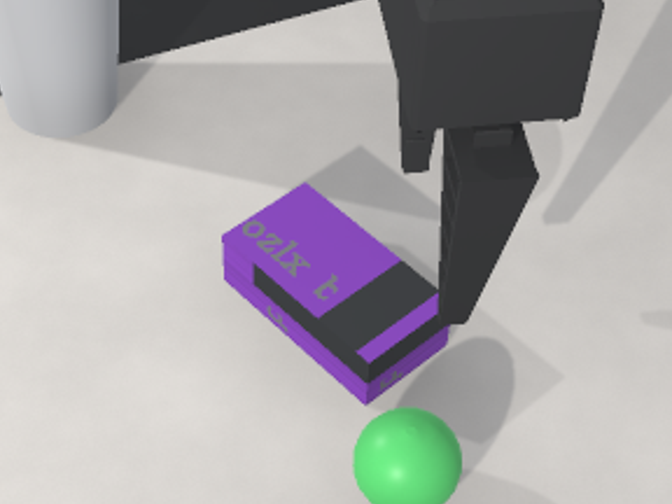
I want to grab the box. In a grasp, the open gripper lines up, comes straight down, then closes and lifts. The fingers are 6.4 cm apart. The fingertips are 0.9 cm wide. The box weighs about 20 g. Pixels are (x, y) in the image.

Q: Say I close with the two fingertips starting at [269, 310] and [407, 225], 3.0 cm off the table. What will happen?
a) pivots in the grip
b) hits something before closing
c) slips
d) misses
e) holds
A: d
